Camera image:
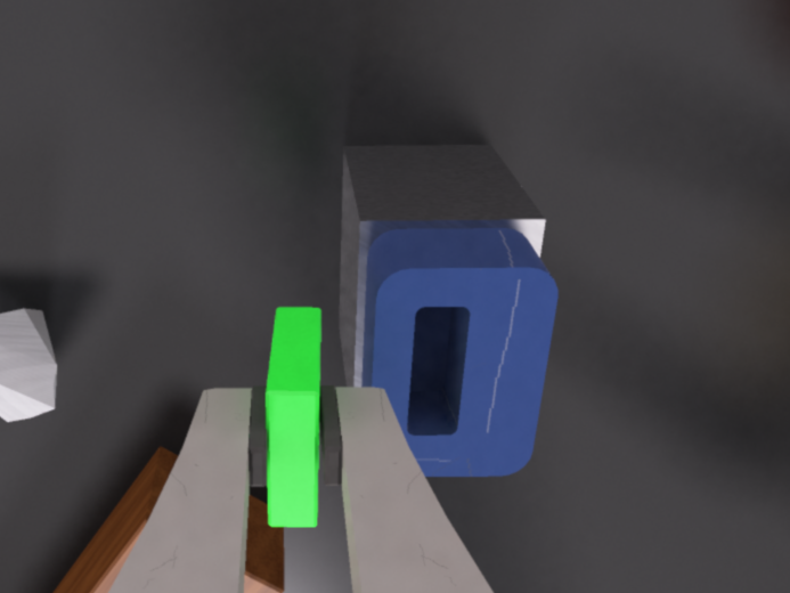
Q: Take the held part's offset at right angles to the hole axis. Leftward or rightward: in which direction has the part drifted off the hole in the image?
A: Leftward
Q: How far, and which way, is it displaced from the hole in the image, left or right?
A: 19.6 mm left
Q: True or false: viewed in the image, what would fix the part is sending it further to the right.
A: True
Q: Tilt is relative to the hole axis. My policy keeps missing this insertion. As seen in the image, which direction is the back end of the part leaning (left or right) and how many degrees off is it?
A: Left, 2.8 degrees
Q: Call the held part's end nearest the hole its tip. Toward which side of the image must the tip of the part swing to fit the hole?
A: Left
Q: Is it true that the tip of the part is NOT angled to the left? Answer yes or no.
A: yes
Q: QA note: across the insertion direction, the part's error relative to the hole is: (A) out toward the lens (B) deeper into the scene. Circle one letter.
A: A
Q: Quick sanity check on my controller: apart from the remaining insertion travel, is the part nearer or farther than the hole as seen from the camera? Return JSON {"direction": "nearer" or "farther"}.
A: {"direction": "nearer"}
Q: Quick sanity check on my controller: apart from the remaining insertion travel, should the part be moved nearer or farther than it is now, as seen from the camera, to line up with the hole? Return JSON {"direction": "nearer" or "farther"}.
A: {"direction": "farther"}
